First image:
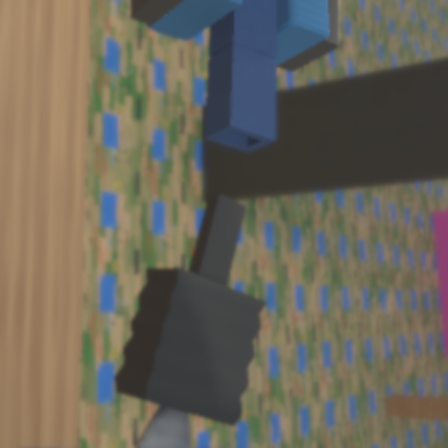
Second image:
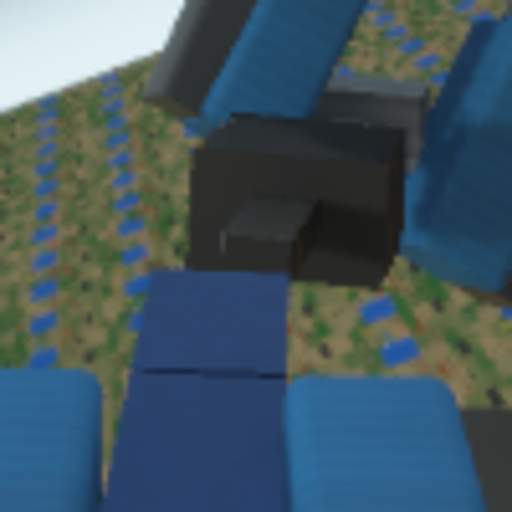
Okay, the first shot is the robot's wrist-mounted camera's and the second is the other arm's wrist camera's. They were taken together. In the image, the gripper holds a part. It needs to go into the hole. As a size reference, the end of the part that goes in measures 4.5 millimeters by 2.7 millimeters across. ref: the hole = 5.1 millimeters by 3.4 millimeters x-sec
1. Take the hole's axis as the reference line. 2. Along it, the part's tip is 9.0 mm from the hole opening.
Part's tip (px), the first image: (227, 200)
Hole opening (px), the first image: (239, 139)
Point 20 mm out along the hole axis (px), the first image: (235, 289)
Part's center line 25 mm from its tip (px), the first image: (176, 402)
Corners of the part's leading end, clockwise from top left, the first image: (207, 195), (219, 193), (247, 206), (234, 208)
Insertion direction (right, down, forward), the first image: [0.06, -0.92, 0.39]
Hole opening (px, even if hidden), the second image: (218, 324)
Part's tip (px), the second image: (255, 259)
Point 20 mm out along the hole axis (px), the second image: (233, 194)
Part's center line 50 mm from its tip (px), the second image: (359, 114)
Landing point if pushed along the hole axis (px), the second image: (250, 323)
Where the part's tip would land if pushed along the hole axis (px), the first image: (229, 136)
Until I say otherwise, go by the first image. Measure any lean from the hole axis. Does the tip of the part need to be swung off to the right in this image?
No.
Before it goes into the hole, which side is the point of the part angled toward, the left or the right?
It's angled toward the right.
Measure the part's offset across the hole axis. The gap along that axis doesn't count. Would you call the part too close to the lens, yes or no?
Yes
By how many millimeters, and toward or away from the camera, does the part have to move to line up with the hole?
1.2 mm away from the camera.
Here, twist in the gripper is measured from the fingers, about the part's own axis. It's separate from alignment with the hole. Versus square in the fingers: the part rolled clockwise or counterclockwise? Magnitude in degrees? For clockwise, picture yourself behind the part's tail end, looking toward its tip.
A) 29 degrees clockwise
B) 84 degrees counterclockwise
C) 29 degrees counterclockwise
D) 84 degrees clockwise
A
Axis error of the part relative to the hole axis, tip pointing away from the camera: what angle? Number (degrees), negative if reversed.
-1
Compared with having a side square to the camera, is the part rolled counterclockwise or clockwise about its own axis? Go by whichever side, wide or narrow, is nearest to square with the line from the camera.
Clockwise
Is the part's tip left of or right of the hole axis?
Left
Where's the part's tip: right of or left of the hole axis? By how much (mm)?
Left, 1.4 mm
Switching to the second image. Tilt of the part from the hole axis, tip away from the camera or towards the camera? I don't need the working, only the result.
Towards
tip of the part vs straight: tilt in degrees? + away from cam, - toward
-7°
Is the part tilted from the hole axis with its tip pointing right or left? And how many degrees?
Left, 10 degrees
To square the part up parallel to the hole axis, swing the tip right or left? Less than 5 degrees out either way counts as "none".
Right
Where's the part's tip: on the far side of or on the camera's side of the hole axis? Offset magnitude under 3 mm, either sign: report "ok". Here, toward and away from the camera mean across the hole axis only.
ok
